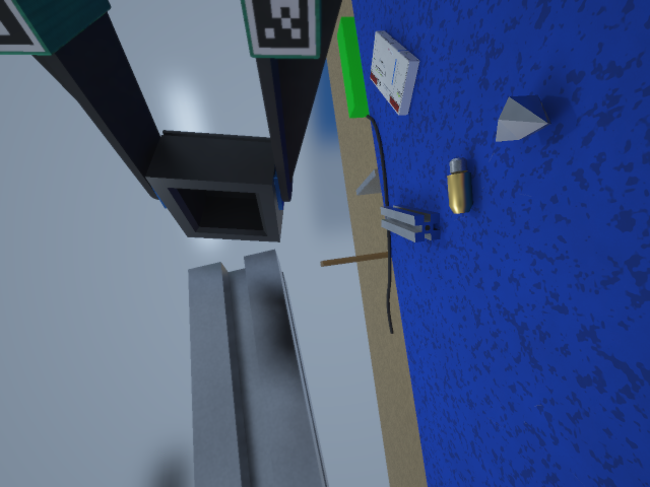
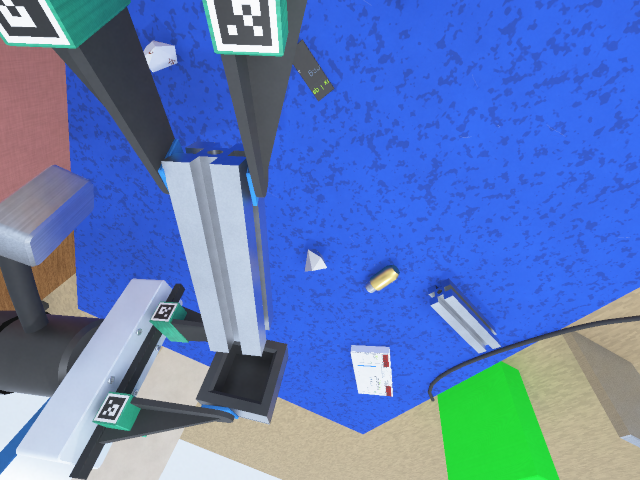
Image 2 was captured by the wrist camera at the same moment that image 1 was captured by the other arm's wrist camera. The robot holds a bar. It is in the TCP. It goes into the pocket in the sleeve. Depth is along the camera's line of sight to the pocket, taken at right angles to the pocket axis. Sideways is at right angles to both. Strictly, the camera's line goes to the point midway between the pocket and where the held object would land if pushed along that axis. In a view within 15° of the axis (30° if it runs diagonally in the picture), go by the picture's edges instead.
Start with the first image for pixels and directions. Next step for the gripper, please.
Swing the bar's rear end 14° left and 8° away from the camera, pivoting on its tip. Turn it 5° clockwise, as seen from its rear end. Shift the bar 12 mm left and 4 mm away from the camera. Then guide it straight in.
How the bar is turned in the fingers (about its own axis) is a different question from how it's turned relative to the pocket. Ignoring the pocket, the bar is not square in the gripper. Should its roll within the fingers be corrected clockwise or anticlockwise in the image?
Anticlockwise
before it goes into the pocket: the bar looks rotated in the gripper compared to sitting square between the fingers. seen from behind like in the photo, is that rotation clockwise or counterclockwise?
clockwise
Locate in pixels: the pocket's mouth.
[223, 214]
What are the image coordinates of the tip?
[243, 276]
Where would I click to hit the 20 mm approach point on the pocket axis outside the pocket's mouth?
[214, 257]
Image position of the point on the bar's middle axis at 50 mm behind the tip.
[262, 421]
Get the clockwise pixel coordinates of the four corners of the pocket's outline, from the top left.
[174, 191], [254, 196], [263, 234], [198, 230]
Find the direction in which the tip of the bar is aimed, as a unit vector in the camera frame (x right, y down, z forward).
[-0.25, -0.83, 0.49]
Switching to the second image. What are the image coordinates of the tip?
[244, 332]
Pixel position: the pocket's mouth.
[244, 369]
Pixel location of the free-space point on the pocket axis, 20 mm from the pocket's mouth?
[239, 358]
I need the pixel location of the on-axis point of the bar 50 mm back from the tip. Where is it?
[233, 268]
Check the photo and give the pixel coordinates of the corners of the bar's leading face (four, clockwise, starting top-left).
[229, 312], [273, 317], [261, 356], [210, 350]
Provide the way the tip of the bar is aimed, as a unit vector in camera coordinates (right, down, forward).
[-0.03, 0.85, 0.53]
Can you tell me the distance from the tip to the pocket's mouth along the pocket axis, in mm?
28 mm
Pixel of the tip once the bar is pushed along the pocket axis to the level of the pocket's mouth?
[249, 350]
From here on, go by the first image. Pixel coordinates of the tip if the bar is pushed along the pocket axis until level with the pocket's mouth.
[253, 215]
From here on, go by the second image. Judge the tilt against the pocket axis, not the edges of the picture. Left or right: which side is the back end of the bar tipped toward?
Right
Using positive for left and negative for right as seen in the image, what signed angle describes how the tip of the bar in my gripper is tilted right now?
7°
